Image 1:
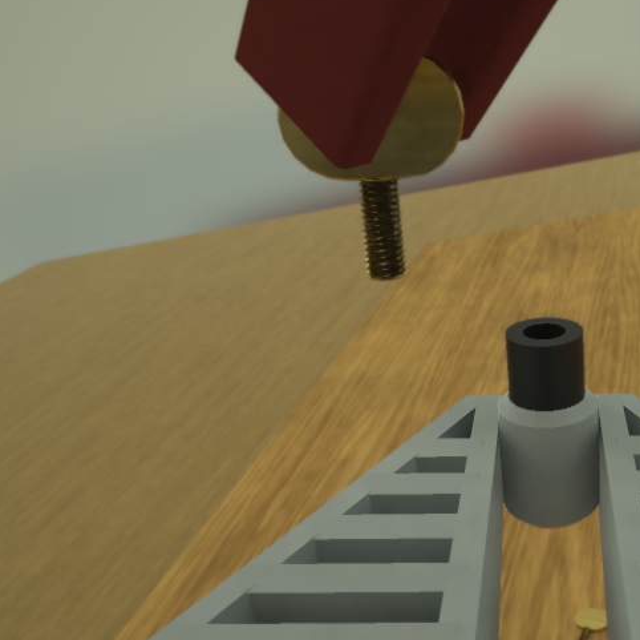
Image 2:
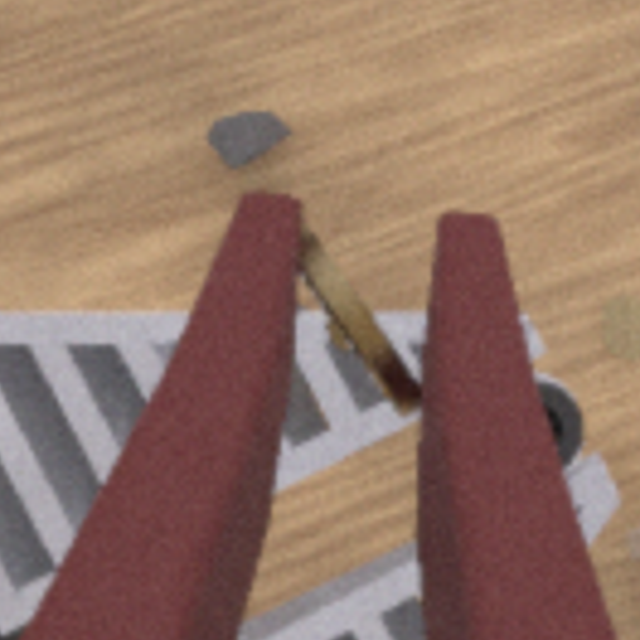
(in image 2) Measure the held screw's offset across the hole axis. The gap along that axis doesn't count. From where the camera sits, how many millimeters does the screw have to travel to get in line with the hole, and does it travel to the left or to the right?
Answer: 17 mm, to the right

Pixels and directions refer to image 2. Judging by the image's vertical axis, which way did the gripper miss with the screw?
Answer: Up

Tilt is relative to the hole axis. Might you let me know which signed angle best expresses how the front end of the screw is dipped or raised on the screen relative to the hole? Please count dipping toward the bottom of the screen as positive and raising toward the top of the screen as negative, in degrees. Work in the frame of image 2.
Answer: -2°

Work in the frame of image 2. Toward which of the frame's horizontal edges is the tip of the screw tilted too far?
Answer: Toward the top edge
